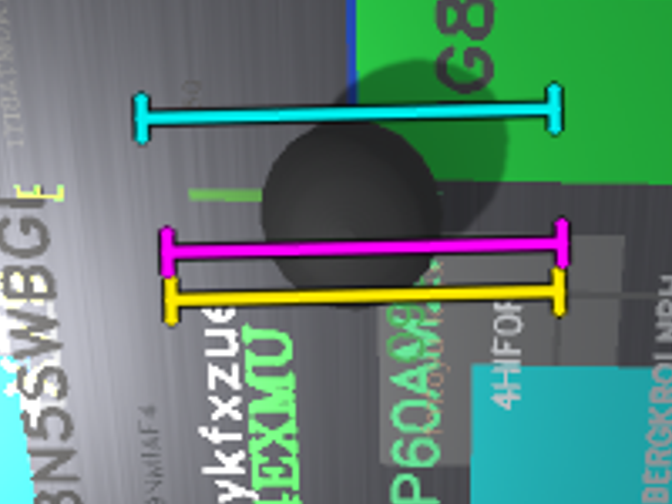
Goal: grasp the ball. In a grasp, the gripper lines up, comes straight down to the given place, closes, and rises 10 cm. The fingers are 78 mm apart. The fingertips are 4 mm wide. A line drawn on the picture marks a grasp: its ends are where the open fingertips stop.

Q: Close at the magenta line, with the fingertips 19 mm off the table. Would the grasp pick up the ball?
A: Yes.
